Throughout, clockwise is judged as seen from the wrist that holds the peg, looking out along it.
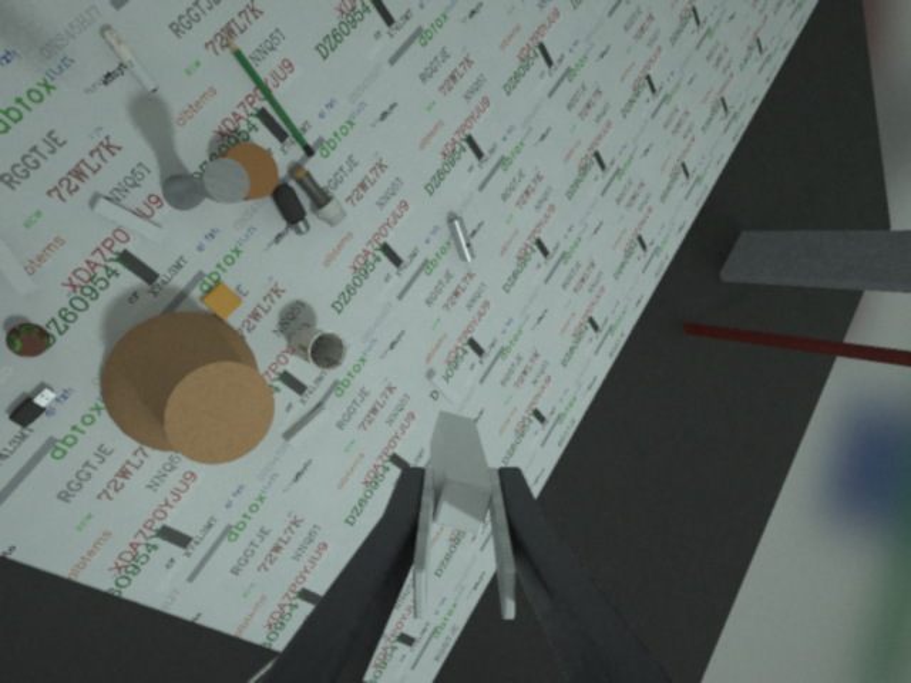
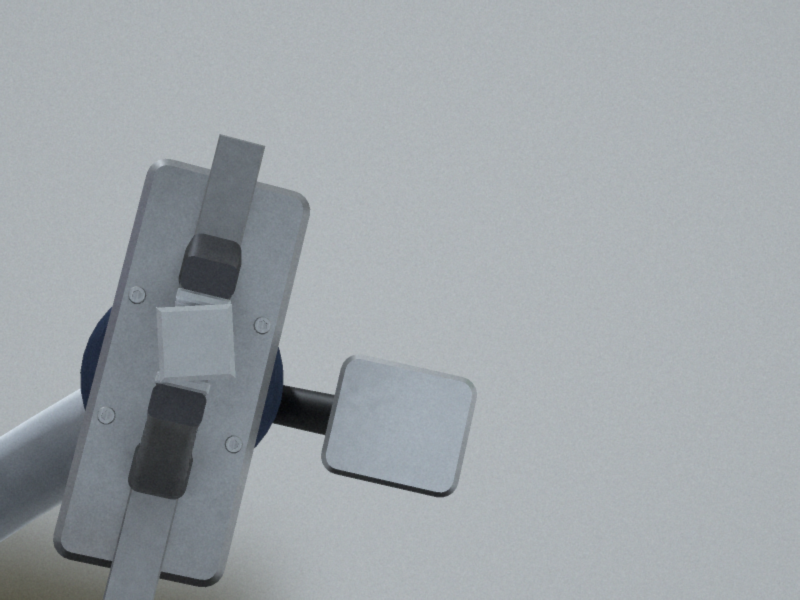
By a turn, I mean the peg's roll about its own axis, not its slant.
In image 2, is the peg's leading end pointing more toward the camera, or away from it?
toward

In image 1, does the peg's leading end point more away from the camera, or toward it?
away

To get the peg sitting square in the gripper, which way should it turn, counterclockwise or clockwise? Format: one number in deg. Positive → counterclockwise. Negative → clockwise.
+17

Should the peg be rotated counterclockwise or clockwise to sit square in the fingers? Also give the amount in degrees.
counterclockwise, 17°
